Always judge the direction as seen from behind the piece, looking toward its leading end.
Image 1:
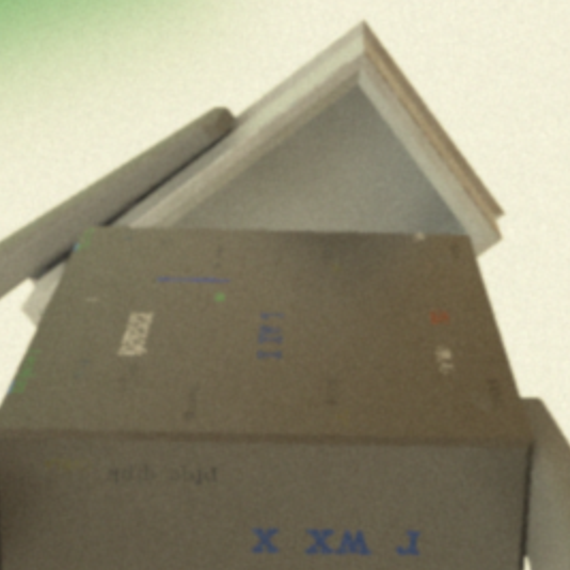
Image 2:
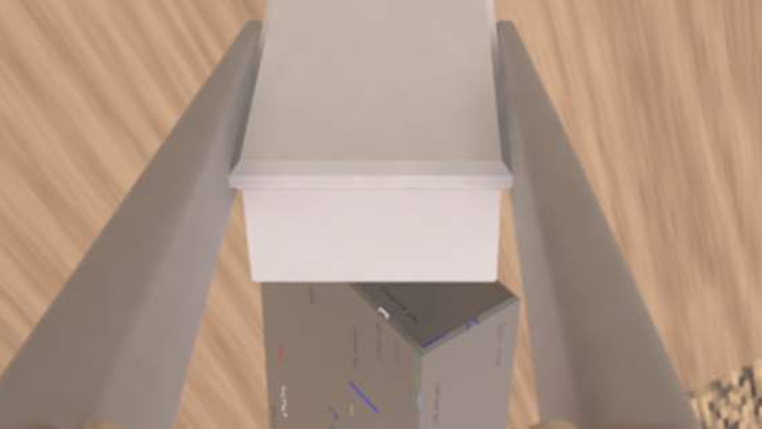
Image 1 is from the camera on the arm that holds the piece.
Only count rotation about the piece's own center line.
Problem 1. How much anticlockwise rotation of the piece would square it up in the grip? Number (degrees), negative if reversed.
2

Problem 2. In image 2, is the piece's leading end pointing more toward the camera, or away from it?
Toward
